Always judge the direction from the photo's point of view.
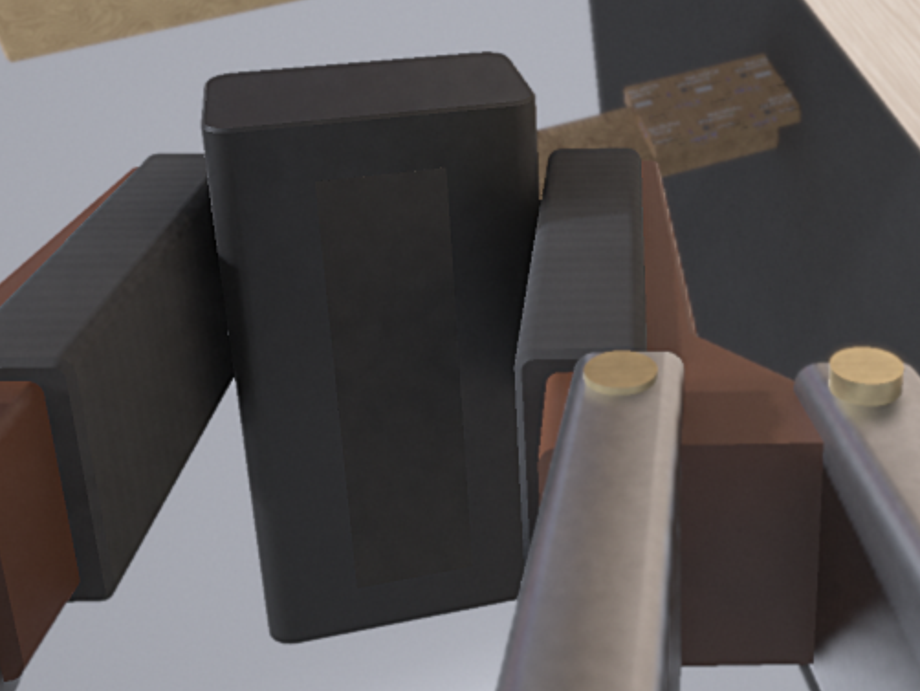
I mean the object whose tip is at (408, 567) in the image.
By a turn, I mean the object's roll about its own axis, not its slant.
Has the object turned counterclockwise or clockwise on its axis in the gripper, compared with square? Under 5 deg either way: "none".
Counterclockwise
